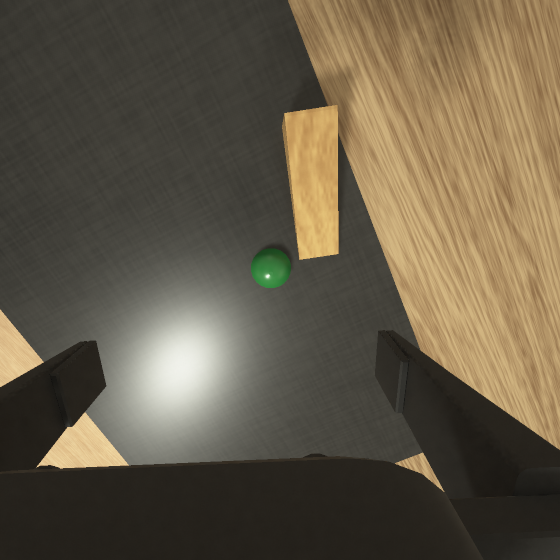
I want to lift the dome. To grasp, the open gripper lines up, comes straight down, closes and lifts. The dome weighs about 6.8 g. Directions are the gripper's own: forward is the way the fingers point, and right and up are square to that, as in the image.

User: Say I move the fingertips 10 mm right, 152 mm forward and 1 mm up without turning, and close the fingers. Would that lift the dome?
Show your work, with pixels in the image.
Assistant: Open fingertips: (212, 259) and (326, 255)
Their height above the table: 11 mm
Way in: clear.
The fingers overlap it by 6 mm from their tips.
They meet a corner or a slope.
That's too steep for friction to hold.
Answer: No

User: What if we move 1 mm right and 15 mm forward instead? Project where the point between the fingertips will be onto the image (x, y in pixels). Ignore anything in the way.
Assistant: (245, 337)

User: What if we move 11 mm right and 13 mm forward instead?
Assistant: (272, 338)

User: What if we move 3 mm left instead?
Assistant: (231, 358)

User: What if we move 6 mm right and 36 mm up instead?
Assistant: (251, 253)

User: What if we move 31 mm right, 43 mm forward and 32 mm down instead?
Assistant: (312, 365)

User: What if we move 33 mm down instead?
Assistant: (245, 434)

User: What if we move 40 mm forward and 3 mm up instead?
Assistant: (248, 306)

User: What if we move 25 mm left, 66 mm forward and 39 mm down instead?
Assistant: (213, 357)
